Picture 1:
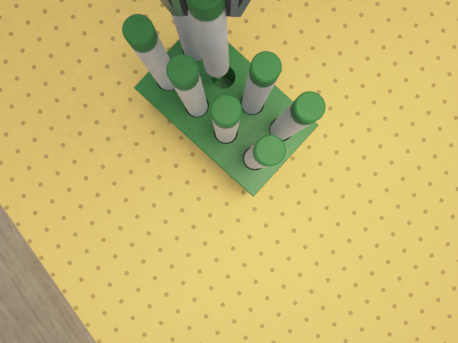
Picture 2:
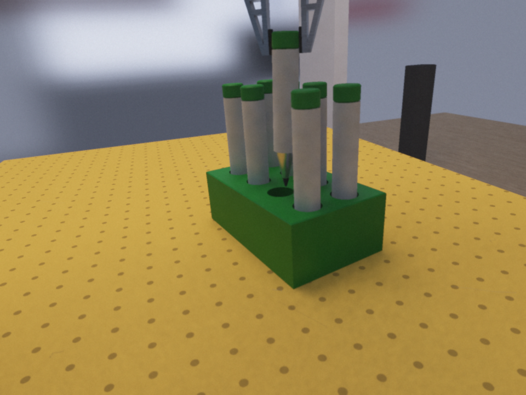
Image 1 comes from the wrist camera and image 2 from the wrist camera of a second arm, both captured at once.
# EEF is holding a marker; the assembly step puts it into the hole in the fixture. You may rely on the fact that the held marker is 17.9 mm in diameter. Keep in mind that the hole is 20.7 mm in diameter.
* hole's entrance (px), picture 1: (223, 76)
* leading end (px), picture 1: (219, 79)
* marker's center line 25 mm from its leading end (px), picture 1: (217, 67)
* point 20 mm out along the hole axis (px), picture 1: (223, 67)
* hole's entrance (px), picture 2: (280, 191)
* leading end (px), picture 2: (285, 185)
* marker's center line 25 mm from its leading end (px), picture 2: (285, 154)
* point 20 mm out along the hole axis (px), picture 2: (279, 166)
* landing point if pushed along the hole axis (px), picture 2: (286, 190)
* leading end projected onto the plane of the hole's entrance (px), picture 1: (219, 81)
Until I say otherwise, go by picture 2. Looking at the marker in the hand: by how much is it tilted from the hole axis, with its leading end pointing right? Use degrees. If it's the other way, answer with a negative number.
-2
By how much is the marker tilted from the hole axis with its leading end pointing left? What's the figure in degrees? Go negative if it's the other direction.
2
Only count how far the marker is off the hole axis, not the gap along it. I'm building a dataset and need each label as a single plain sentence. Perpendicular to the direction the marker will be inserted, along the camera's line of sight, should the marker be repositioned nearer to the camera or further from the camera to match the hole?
It should be repositioned nearer to the camera.
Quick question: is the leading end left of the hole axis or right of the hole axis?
right
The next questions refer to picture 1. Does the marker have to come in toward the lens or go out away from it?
out
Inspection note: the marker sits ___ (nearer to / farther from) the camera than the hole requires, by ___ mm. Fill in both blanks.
Nearer to, 3 mm
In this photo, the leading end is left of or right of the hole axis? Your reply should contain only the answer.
left
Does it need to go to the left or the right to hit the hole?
right
